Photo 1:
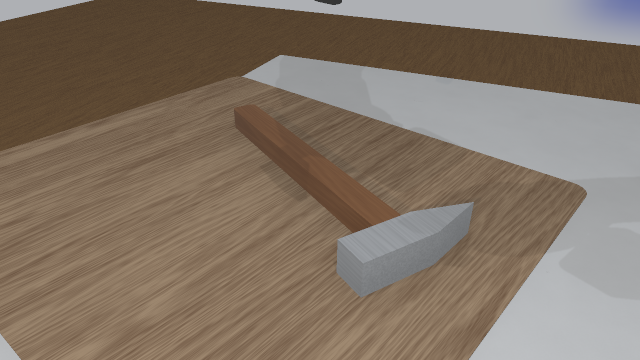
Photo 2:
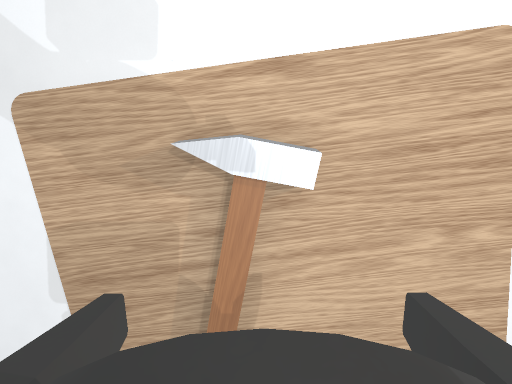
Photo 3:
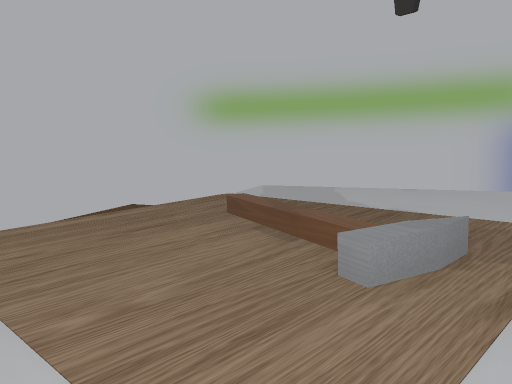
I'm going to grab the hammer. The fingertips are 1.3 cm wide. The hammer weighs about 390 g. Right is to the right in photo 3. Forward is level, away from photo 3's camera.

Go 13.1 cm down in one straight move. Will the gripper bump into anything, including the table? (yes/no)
no
